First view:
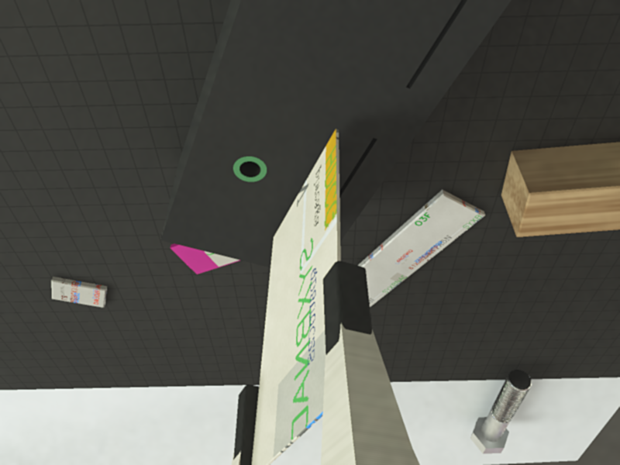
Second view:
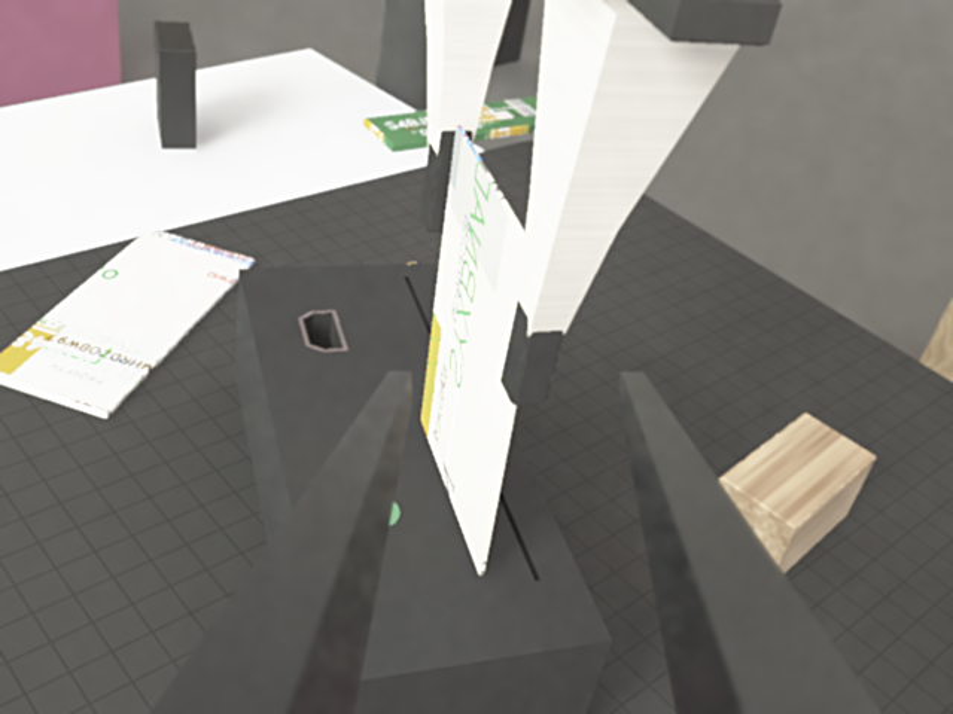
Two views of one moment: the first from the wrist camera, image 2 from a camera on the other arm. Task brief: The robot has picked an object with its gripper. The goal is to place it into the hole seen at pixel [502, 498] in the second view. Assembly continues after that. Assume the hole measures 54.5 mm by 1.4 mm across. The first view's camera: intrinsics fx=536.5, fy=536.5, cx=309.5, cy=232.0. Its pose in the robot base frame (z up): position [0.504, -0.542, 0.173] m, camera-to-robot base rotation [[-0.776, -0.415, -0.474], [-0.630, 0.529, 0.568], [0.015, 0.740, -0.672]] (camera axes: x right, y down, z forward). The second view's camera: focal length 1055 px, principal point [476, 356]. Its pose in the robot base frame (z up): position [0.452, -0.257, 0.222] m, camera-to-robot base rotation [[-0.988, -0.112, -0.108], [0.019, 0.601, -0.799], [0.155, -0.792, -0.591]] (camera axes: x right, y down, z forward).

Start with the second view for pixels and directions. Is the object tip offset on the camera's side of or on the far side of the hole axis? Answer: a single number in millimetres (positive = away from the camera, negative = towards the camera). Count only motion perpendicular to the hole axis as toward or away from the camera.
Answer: -5.0
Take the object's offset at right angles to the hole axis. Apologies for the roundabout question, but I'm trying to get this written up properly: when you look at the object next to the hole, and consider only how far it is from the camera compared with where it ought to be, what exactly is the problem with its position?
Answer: It's too close to the camera
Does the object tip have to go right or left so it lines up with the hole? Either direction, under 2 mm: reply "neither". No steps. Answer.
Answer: right
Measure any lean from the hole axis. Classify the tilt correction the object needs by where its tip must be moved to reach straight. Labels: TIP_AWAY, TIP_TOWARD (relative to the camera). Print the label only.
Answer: TIP_TOWARD
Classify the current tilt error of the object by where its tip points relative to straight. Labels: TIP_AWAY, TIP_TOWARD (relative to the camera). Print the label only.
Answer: TIP_AWAY
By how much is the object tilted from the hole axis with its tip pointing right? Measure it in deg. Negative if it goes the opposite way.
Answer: 2
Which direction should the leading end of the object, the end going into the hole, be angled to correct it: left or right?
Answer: left
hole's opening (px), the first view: [338, 196]
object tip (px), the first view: [302, 188]
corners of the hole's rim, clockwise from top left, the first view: [372, 139], [376, 141], [310, 242], [307, 241]
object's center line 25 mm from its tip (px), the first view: [299, 244]
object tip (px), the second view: [449, 491]
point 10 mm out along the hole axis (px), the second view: [508, 469]
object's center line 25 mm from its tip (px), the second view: [461, 416]
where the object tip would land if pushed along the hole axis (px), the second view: [448, 500]
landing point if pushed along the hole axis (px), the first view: [302, 182]
